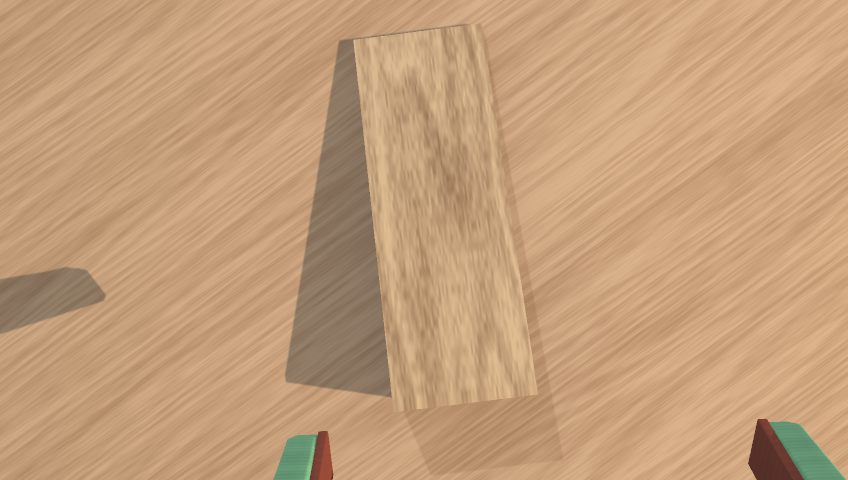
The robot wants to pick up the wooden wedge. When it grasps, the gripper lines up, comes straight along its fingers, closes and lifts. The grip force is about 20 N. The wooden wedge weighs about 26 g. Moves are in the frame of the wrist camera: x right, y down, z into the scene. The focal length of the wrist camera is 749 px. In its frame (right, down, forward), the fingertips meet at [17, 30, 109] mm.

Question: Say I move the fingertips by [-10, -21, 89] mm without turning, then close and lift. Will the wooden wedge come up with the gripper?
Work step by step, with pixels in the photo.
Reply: Open fingertips: [333, 278] and [564, 270]
Their height above the table: 8 mm
Way in: clear.
The fingers overlap it by 14 mm from their tips.
Width at the pads: 36 mm
Once gripped, the pads press on it about 5° from head-on.
Weight: about 26 g
Center of mass: [445, 254]
The pads can hold that.
Answer: Yes

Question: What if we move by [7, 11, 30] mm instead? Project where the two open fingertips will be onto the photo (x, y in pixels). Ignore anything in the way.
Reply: [386, 466] and [716, 457]

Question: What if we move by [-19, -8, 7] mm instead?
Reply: [212, 390] and [607, 379]

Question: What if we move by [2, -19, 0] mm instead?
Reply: [343, 321] and [764, 308]
